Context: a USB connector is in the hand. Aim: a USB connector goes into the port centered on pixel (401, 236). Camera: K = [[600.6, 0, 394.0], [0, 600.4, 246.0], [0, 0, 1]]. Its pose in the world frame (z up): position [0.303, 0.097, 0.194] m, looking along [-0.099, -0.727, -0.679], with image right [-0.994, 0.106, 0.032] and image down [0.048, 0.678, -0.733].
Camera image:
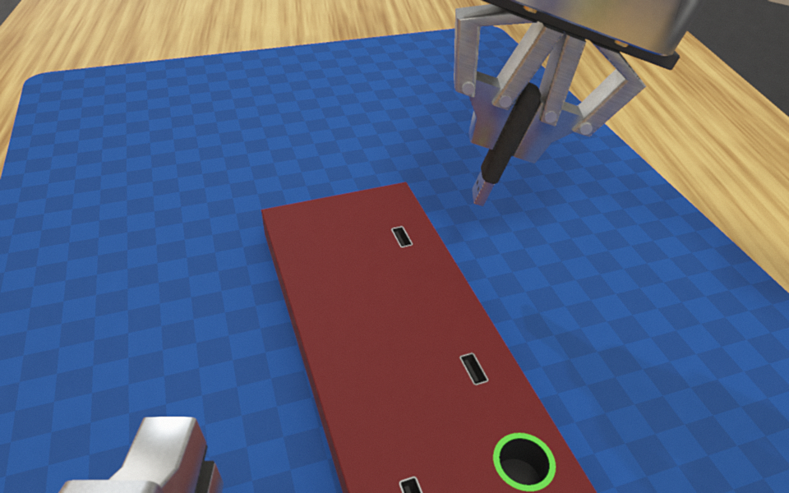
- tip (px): (477, 197)
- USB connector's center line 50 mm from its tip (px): (529, 94)
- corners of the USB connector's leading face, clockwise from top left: (471, 189), (481, 192), (483, 207), (473, 204)
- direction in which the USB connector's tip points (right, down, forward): [-0.32, 0.75, 0.58]
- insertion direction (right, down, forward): [-0.03, 0.73, 0.68]

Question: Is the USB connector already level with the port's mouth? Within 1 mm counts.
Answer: no
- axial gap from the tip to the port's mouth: 19 mm
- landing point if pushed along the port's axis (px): (472, 230)

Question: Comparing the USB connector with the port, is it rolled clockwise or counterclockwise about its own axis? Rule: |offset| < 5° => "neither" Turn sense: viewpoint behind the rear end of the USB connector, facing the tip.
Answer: clockwise

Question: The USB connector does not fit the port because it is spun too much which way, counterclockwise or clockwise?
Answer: clockwise

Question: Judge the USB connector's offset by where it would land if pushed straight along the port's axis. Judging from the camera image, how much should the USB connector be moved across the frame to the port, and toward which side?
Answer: 31 mm toward the left

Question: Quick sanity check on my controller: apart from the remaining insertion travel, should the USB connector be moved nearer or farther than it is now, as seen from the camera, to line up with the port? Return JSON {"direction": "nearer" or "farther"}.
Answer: {"direction": "nearer"}

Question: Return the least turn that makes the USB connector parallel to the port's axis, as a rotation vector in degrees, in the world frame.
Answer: [-3, 17, 0]

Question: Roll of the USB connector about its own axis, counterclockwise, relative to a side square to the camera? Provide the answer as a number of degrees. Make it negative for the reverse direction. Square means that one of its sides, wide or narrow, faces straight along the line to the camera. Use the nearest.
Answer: 18

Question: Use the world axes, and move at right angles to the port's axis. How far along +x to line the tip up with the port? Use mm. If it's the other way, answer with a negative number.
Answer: 32

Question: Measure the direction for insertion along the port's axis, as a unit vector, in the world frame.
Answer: [0.00, 0.00, -1.00]

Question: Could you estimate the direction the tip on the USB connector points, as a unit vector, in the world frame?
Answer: [0.29, 0.05, -0.95]

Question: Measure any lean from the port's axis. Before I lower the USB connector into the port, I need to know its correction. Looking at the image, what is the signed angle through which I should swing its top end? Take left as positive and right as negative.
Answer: 16°

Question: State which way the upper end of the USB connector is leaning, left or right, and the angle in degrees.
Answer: Right, 16 degrees

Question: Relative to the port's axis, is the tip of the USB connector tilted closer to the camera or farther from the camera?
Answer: closer

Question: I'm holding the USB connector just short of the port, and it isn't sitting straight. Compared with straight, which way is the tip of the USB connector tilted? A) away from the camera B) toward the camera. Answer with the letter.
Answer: B
